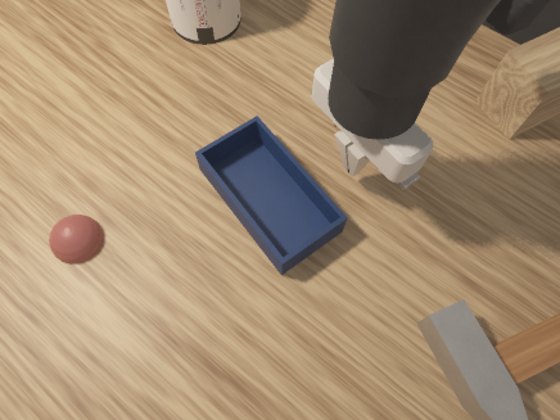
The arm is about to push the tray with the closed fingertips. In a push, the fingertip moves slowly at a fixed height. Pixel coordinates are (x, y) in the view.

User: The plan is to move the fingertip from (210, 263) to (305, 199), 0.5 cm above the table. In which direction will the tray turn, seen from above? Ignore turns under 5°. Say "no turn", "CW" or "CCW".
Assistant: CCW
